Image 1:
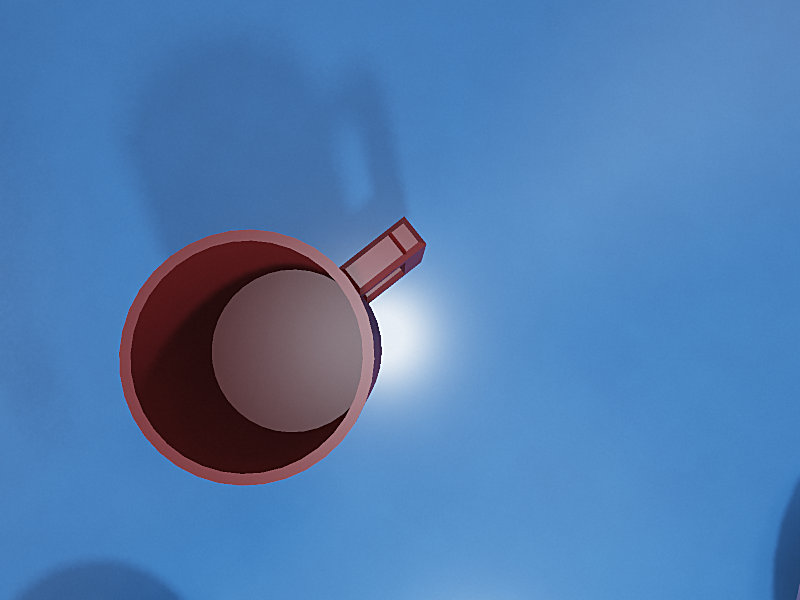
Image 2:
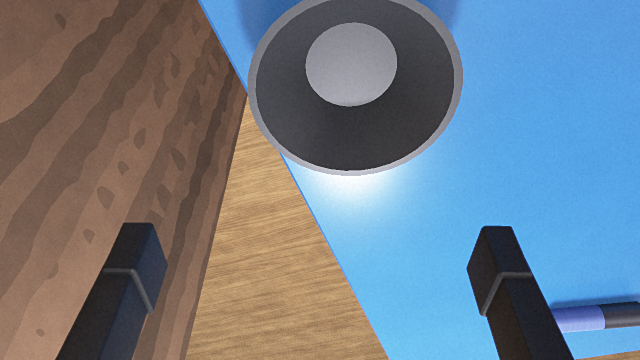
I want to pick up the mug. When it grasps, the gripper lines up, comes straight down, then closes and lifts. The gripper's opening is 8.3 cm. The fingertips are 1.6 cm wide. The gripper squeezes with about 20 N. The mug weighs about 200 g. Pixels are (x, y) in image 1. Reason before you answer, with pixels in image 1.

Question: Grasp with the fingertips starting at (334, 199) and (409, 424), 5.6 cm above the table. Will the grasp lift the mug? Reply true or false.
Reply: Way in: clear.
The fingers overlap it by 2.4 cm from their tips.
Width at the pads: 4.6 cm
Once gripped, the pads press on it head-on.
Weight: about 200 g
Center of mass: (290, 342), 3.1 cm horizontally from the middle of where it's gripped
The pads can hold that.
Answer: true
